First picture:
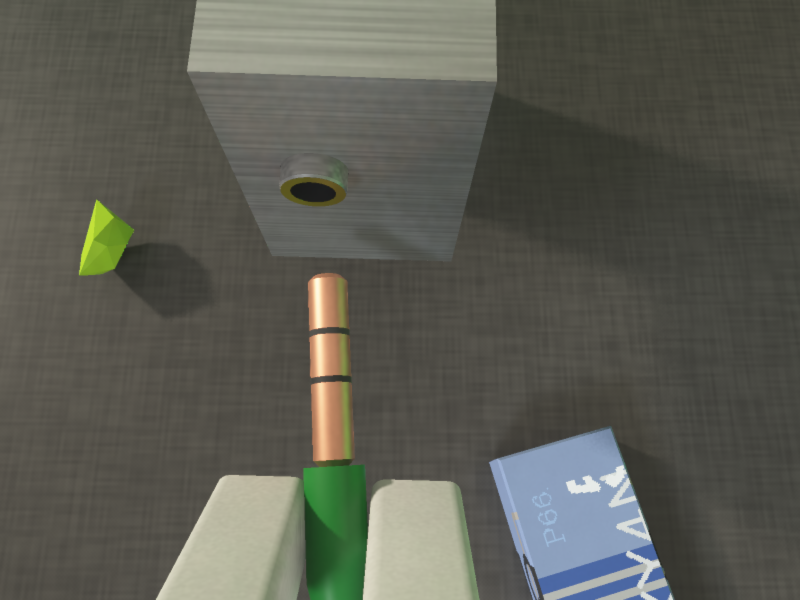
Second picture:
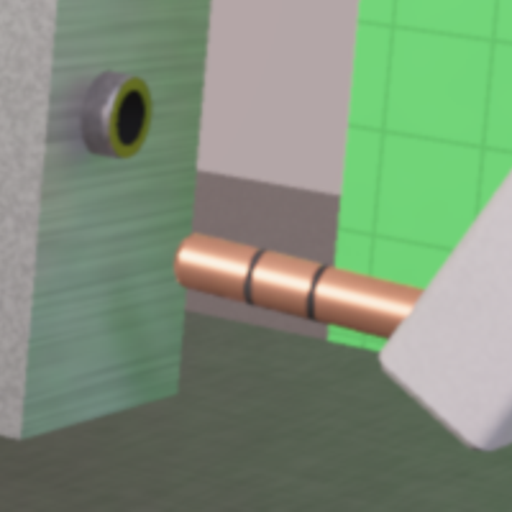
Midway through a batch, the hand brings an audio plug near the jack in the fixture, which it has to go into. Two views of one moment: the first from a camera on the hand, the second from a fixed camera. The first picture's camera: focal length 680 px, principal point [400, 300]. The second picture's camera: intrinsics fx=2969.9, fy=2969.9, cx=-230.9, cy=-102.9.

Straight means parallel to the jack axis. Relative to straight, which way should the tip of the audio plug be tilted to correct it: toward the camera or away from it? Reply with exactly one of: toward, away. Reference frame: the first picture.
away

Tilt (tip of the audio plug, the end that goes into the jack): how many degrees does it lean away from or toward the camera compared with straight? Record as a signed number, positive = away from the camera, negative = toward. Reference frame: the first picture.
-3°

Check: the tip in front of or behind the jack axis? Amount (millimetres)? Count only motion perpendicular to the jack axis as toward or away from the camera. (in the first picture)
behind, 14.9 mm

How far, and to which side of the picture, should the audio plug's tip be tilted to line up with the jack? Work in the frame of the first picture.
5° to the right

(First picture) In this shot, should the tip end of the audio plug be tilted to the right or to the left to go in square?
It should be tilted to the right.

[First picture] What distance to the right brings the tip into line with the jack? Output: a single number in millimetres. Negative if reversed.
-3.0

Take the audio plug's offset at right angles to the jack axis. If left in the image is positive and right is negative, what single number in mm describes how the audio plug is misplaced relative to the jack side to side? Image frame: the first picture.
-3.0 mm
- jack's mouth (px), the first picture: [313, 192]
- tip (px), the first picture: [327, 276]
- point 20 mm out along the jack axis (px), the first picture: [303, 326]
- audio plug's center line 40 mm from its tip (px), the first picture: [336, 535]
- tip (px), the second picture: [182, 258]
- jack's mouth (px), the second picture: [130, 117]
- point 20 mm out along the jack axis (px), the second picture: [286, 145]
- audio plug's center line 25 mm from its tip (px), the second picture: [390, 310]
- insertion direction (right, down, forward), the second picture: [-0.79, -0.11, 0.61]
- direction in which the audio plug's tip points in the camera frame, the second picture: [-0.83, -0.16, 0.53]
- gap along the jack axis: 7.7 mm
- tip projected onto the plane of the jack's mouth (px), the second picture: [124, 246]
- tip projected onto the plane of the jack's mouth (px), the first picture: [330, 233]
